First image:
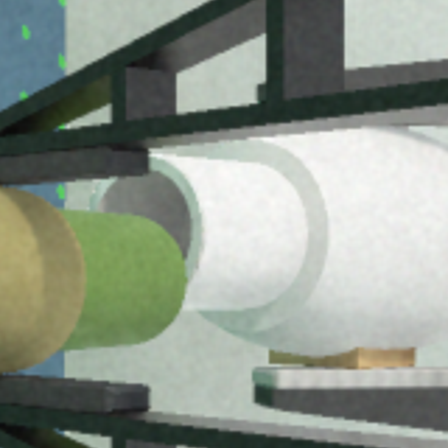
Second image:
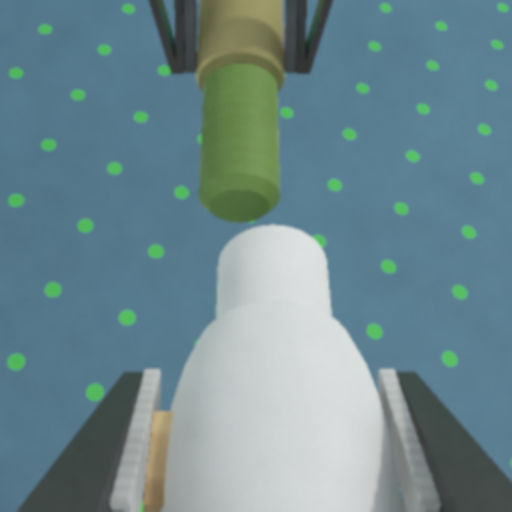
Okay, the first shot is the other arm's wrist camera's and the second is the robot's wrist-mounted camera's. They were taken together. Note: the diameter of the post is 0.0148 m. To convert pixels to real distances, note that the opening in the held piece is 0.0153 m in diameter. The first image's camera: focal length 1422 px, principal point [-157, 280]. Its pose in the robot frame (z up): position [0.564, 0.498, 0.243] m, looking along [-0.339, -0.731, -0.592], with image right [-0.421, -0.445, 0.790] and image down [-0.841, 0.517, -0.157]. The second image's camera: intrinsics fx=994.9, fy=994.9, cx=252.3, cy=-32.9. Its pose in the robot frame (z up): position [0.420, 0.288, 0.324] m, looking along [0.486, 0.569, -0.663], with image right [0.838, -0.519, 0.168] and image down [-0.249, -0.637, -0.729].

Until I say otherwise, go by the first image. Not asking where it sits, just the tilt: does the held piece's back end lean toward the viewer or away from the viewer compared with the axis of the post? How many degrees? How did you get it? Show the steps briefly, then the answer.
Leading end at [140, 231]
50 mm back along its center line: [371, 241]
If it were straight, that would be at [278, 240]
The difference has a component of 97.2 px toward the viewer
At about 6.89 px/mm, that's 97.2 / 6.89 = 14.1 mm
Its back end leans asin(14.1 / 50) = 16° that way, so its leading end points away from the viewer
Answer: toward, 16°

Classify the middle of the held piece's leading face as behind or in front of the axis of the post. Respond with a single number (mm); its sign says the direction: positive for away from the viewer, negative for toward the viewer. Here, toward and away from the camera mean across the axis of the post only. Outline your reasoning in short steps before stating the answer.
The first image: leading end at [140, 231], post at [132, 279]
The second image: leading end at [272, 266], post at [239, 206]
Let g be the gap along the axis, d the offset away from the first image's camera, and s the offset downward in the first image
s ≈ -5.7 mm
In the first image it looks 1.1 mm out along the axis: 0.41 g - 0.91 d - 0.04 s = 1.1
In the second image it looks 10.1 mm out along the axis: 0.84 g + 0.55 d + 0.02 s = 10.1
Solving: g = 9.9 mm, d = 3.5 mm
Answer: 3.5
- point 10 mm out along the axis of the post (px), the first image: [166, 279]
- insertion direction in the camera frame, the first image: [-0.58, 0.00, -0.81]
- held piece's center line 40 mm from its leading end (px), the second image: [277, 472]
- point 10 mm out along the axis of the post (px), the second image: [239, 256]
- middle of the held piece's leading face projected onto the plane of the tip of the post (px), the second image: [271, 216]
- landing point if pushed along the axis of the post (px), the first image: [105, 229]

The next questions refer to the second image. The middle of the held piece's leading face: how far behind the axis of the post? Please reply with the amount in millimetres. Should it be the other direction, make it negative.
3.4

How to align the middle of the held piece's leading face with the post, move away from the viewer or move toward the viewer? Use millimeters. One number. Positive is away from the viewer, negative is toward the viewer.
-3.4
